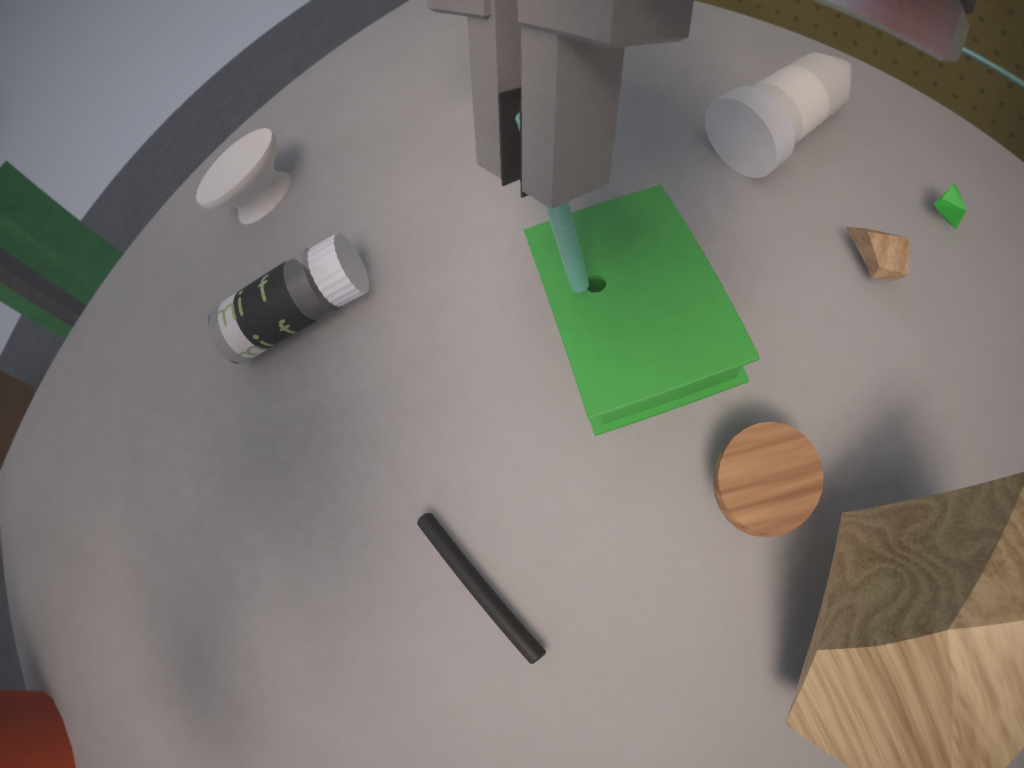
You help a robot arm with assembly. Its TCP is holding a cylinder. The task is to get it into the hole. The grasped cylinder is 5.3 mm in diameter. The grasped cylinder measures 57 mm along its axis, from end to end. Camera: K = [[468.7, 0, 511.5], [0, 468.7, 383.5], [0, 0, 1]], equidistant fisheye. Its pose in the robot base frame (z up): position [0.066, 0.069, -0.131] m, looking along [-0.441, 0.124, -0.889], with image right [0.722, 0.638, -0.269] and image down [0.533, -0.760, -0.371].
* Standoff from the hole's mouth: 6.1 mm
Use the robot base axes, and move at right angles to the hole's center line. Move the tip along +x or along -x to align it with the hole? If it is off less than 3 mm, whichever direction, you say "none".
none
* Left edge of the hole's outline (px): (585, 286)
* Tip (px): (579, 284)
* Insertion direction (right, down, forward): [0.27, 0.37, 0.89]
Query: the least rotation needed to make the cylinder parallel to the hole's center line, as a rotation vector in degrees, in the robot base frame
[0, 0, 0]
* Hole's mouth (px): (595, 283)
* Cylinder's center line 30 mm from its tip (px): (559, 211)
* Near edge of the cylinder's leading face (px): (581, 292)
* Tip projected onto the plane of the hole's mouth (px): (582, 296)
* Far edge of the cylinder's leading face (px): (577, 277)
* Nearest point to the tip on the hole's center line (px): (593, 271)
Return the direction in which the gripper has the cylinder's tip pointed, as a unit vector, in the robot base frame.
[0.00, 0.00, -1.00]
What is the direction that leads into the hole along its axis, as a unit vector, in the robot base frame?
[0.00, 0.00, -1.00]
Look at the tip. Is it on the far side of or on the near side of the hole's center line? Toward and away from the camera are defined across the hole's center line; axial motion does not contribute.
Near side
